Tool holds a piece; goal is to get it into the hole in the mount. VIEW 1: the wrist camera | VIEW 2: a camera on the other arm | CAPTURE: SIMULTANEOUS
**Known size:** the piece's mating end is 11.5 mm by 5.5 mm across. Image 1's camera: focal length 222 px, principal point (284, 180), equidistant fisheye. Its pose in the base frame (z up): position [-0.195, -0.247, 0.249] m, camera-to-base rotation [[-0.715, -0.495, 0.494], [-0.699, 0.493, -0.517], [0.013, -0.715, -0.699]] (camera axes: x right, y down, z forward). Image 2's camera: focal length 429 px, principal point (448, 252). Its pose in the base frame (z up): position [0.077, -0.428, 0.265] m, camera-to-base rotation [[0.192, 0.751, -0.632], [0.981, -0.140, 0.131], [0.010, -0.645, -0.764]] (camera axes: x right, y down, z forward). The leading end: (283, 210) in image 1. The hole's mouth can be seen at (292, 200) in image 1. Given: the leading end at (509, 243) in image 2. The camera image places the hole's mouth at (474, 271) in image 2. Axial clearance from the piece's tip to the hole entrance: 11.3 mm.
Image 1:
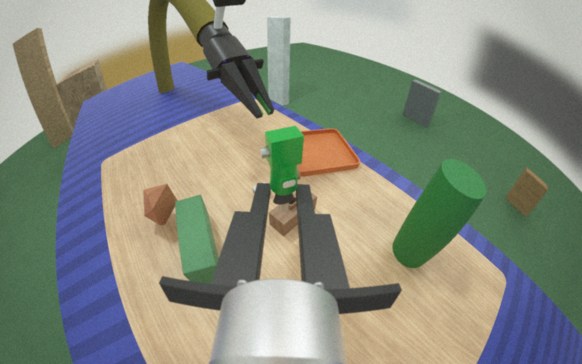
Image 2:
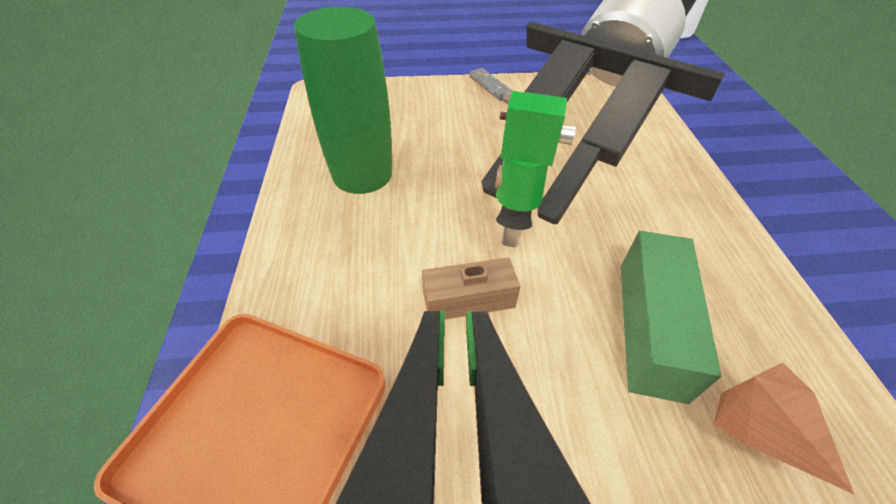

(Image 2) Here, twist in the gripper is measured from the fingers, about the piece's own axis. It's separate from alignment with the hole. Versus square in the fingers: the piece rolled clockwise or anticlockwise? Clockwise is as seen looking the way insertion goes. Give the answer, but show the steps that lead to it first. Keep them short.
Across its leading end, its midline runs from (501, 242) to (518, 245)
Square in the fingers, that would run from (502, 240) to (517, 247)
So it's rolled about 22° anticlockwise
Answer: anticlockwise
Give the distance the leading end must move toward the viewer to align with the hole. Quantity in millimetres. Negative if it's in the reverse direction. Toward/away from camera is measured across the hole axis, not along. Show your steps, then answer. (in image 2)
Image 2: leading end at (509, 243), hole at (474, 271)
Image 1: leading end at (283, 210), hole at (292, 200)
Let g be the gap along the axis, d the offset away from image 2's camera, and s the offset to the right in image 2
s ≈ 19.7 mm
In image 2 it looks 19.6 mm out along the axis: 0.61 g + 0.79 d - 0.05 s = 19.6
In image 1 it looks -11.2 mm out along the axis: 0.65 g - 0.67 d - 0.36 s = -11.2
Solving: g = 11.4 mm, d = 17.2 mm
Answer: 17.2
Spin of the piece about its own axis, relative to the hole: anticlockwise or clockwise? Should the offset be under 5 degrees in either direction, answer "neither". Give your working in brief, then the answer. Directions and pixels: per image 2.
Across its leading end, its midline runs from (501, 242) to (518, 245)
Matched to the hole, that would run from (501, 244) to (517, 242)
So it's rolled about 25° clockwise
Answer: clockwise
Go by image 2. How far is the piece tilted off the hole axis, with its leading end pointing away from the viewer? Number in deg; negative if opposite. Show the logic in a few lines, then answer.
If it were straight, the piece would be seen about 42° from end-on
It's seen about 43° from end-on
Its rear end leans 43 - 42 = 1° away from the viewer, so its leading end points toward the viewer
Answer: -1
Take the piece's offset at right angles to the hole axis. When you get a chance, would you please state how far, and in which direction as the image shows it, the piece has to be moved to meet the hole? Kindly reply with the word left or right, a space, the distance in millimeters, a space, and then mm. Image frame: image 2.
left 19.7 mm
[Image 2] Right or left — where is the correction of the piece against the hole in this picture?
Left
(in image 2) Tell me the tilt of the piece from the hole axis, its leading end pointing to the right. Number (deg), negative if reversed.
-1
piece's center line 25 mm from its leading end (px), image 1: (283, 195)
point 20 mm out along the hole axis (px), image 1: (293, 189)
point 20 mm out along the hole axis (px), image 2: (476, 250)
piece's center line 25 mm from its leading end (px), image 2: (515, 215)
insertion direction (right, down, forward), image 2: [-0.01, 0.64, 0.76]
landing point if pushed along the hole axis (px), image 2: (507, 255)
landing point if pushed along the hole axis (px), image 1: (283, 216)
